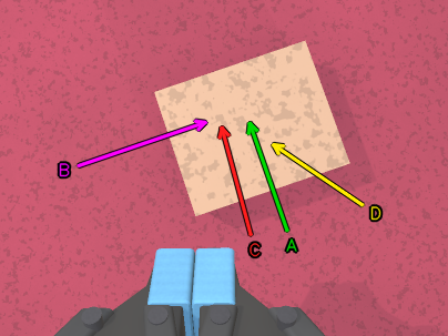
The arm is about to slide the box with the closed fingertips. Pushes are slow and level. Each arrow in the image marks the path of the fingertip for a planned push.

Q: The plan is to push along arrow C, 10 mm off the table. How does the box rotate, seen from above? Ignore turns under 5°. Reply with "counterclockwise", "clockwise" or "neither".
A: clockwise
